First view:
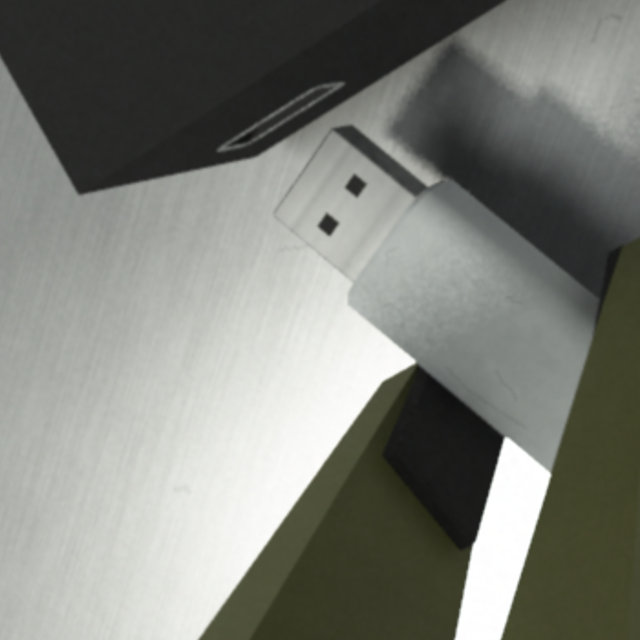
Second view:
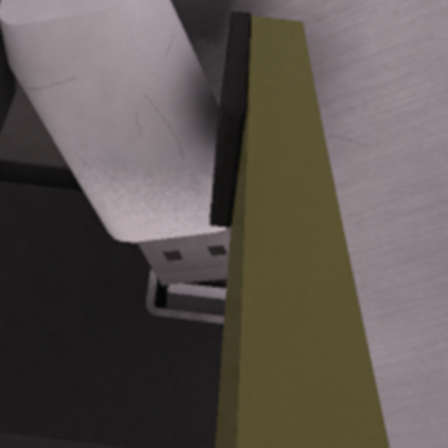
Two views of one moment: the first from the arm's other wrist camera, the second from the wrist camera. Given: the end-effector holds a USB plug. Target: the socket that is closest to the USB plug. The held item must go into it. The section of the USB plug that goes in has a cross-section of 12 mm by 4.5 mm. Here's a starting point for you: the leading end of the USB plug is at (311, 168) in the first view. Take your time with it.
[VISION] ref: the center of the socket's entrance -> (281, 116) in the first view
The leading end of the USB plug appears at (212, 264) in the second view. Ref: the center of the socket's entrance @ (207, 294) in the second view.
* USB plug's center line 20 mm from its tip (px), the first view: (454, 287)
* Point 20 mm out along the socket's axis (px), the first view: (374, 279)
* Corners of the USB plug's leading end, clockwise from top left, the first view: (331, 126), (351, 122), (291, 208), (270, 215)
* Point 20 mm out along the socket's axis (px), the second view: (222, 193)
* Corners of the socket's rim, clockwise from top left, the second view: (158, 269), (260, 282), (258, 320), (153, 307)
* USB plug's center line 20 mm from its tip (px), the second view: (156, 158)
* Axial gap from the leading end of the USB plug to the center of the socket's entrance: 6.4 mm
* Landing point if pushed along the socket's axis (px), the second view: (207, 294)
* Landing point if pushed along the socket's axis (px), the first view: (281, 116)

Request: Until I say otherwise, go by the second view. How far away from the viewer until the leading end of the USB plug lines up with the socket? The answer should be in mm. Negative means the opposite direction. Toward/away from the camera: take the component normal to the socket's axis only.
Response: 0.0

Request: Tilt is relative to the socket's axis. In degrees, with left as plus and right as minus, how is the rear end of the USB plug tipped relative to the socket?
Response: +22.2°

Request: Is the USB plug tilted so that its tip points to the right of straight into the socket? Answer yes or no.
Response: yes

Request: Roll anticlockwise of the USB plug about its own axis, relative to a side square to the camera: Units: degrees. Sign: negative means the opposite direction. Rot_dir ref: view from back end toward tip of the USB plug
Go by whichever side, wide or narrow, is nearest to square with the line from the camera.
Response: -28.6

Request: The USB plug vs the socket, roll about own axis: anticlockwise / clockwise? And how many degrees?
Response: 0.4 deg anticlockwise

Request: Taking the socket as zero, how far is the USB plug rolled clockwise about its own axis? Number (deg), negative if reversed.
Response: -0.4

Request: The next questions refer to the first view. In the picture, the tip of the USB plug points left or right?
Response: left

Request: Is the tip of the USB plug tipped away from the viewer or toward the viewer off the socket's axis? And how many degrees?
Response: 10.9 deg away
